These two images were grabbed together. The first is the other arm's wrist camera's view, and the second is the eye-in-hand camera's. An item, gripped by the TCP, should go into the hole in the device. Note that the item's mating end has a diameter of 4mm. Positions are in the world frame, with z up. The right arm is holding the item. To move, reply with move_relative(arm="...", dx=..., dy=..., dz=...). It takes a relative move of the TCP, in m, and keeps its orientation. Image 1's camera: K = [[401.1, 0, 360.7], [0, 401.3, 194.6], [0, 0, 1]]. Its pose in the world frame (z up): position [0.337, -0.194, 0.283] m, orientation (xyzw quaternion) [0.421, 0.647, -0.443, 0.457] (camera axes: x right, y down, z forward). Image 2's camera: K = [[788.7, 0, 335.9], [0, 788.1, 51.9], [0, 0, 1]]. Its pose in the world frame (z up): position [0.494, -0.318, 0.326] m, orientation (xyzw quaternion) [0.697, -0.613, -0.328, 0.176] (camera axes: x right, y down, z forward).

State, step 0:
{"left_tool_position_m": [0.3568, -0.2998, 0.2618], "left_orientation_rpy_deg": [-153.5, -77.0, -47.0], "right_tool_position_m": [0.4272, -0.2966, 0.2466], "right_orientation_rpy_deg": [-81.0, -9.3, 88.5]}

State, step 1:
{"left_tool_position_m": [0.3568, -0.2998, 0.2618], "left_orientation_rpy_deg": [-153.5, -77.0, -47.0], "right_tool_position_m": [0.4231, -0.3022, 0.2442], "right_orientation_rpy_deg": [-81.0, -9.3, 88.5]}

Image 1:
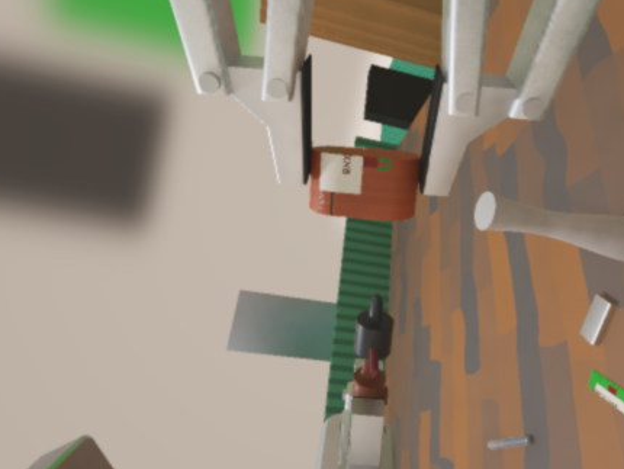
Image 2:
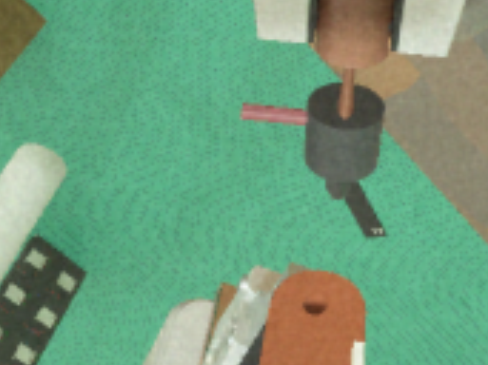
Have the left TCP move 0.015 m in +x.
move_relative(arm="left", dx=0.0150, dy=0.0000, dz=0.0000)
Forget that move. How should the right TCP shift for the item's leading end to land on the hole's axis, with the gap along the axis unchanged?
move_relative(arm="right", dx=0.0001, dy=0.0020, dz=0.0006)
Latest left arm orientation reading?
[-153.5, -77.0, -47.0]
